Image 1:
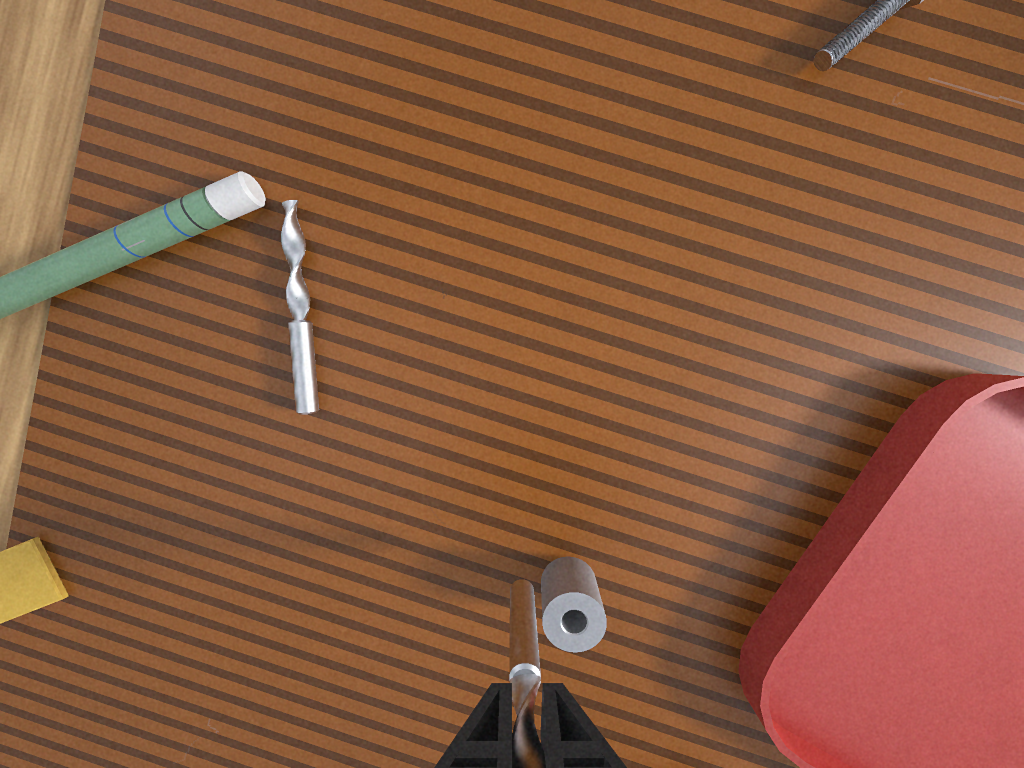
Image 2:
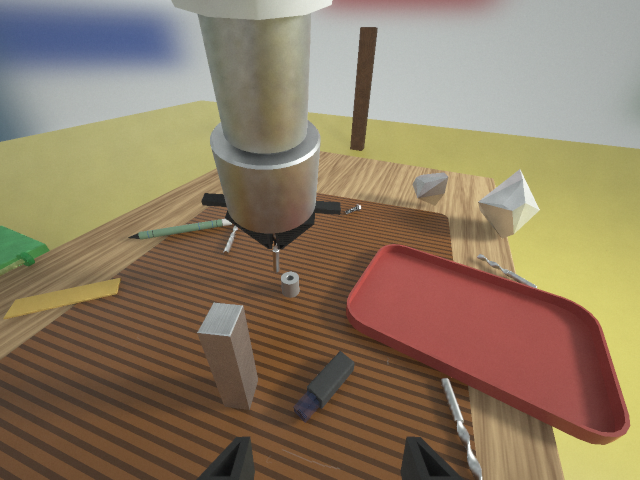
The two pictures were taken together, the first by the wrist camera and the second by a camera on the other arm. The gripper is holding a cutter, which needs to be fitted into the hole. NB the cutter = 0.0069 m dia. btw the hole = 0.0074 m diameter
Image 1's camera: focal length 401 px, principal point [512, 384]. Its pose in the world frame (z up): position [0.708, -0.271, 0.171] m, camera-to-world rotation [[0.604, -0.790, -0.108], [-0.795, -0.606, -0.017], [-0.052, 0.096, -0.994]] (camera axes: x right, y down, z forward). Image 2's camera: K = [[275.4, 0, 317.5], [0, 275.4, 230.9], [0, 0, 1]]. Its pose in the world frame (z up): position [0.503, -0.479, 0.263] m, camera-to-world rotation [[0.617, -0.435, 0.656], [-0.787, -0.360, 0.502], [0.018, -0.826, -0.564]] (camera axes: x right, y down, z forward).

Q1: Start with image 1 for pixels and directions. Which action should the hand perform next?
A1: Swing the cutter's rear end 3° left and 3° toward the camera, pivoting on its leading end. Shift the cutter 15 mm right and 11 mm away from the camera. Then push it straight in.
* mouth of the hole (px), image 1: [574, 622]
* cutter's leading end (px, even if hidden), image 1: [521, 588]
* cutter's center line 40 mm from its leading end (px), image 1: [526, 725]
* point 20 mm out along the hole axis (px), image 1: [582, 679]
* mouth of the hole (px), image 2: [289, 277]
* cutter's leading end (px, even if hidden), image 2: [276, 270]
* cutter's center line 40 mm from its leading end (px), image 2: [275, 241]
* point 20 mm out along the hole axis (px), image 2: [289, 263]
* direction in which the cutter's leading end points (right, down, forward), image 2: [-0.07, 0.79, 0.61]
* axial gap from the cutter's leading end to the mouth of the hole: 0 mm
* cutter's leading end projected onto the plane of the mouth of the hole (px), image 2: [276, 270]
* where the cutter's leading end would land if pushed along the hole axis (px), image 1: [521, 587]

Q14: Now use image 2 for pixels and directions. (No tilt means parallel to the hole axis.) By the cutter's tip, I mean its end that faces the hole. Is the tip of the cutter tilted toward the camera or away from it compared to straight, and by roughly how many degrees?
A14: Away from the camera, 4°

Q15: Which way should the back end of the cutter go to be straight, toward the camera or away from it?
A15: Away from the camera, by 4°.
